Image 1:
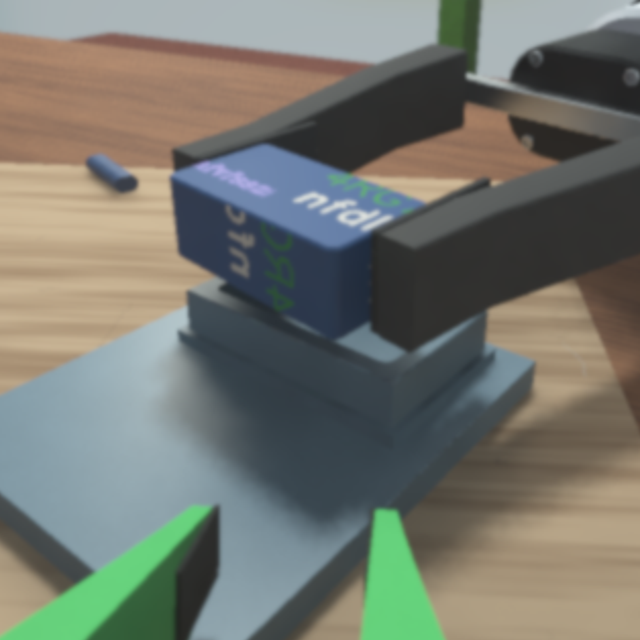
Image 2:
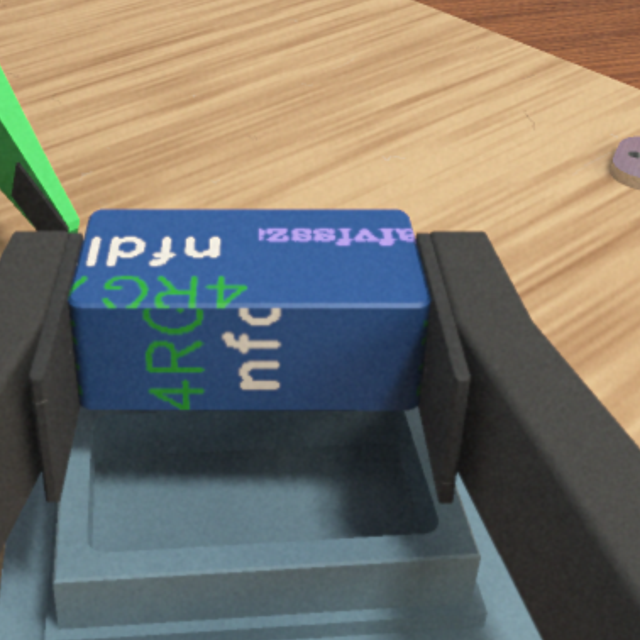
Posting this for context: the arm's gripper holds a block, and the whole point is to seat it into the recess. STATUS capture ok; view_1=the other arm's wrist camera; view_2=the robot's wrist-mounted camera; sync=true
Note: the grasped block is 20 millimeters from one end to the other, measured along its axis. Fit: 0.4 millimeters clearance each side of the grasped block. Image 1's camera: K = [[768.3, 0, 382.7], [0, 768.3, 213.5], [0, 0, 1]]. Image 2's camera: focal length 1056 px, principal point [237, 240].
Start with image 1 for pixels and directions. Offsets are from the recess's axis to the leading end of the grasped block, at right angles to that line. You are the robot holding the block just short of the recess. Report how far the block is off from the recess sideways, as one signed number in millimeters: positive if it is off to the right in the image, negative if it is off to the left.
-9 mm
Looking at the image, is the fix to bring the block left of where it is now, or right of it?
The fix is to bring it right.
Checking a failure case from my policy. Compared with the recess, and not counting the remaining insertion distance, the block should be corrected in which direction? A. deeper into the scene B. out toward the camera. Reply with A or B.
A
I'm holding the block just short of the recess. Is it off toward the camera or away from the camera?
It's off toward the camera.
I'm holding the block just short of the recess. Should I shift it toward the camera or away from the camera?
I should shift it away from the camera.
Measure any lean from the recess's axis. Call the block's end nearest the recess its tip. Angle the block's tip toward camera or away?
toward
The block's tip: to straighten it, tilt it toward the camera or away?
Toward, by 3°.
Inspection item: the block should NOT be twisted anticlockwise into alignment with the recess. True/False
False
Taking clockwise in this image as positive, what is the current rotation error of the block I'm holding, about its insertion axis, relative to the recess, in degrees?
+6°
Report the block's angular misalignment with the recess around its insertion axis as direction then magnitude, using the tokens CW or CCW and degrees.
CW 6
